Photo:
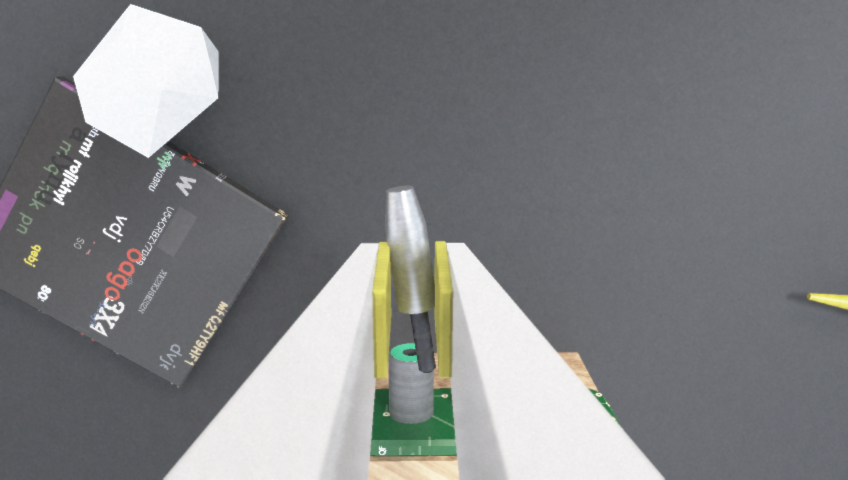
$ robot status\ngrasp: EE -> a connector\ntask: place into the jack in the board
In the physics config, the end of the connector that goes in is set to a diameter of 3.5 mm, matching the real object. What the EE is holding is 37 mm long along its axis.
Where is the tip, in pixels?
(427, 370)
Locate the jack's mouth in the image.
(411, 352)
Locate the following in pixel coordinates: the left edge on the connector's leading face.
(421, 370)
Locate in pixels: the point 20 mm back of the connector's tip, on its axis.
(413, 276)
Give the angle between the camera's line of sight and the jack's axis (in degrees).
65
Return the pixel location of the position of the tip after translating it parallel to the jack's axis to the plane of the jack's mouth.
(427, 388)
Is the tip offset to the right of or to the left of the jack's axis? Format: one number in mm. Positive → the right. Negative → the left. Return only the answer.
3.5
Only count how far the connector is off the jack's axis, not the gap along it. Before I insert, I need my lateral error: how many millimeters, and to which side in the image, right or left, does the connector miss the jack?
3.5 mm, right
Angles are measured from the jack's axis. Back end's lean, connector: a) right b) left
b
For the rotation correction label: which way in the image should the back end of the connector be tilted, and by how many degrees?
Right, 8°
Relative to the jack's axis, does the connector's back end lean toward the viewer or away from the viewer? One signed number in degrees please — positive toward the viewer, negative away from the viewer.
1
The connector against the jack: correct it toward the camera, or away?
away
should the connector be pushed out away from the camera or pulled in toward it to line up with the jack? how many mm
pushed out away from the camera, 16.8 mm
